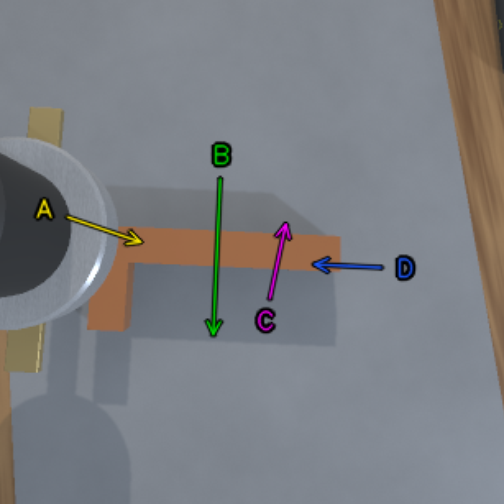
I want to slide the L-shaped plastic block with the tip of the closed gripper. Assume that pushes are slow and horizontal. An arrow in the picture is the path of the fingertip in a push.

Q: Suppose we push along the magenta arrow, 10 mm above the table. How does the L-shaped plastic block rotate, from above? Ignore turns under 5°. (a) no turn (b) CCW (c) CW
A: b
